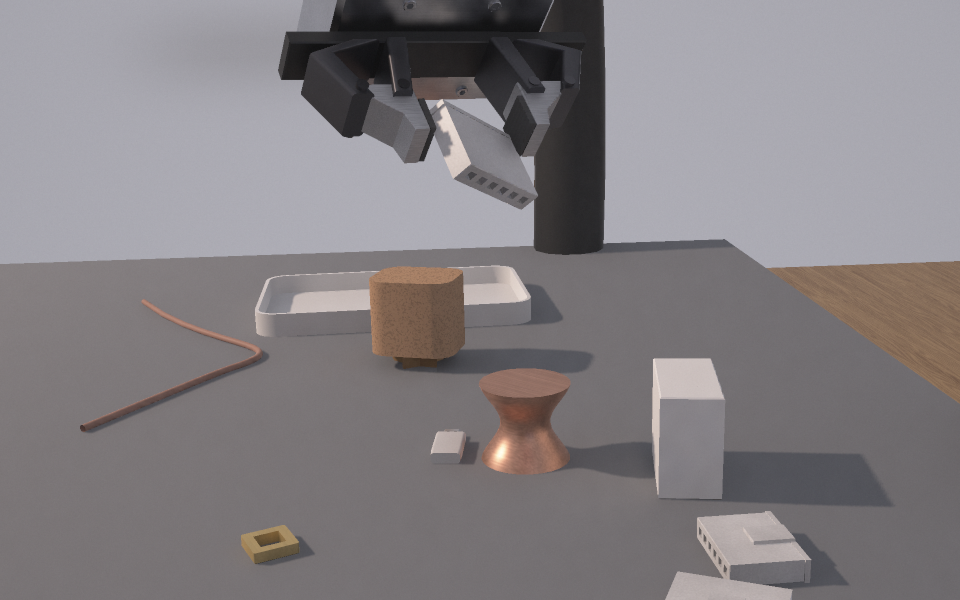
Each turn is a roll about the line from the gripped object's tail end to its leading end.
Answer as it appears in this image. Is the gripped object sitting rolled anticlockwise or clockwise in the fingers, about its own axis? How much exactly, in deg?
Clockwise, 31°
